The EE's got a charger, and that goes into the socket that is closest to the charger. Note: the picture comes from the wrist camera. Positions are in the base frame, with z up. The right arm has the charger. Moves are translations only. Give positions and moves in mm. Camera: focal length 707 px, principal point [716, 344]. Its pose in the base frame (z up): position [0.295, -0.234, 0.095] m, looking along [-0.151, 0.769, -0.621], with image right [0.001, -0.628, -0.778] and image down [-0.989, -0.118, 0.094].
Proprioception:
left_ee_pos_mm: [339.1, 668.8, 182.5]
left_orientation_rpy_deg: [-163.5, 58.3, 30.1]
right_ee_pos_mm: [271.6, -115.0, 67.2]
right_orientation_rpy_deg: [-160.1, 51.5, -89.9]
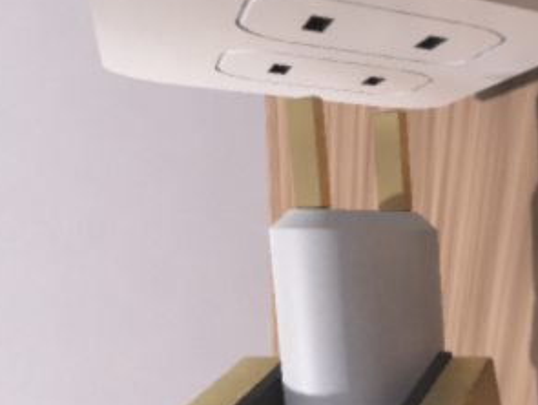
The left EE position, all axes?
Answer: [339.1, 668.8, 182.5]
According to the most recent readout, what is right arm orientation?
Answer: [-160.1, 51.5, -89.9]
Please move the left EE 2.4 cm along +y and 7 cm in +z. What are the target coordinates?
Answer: [339.1, 692.8, 252.5]
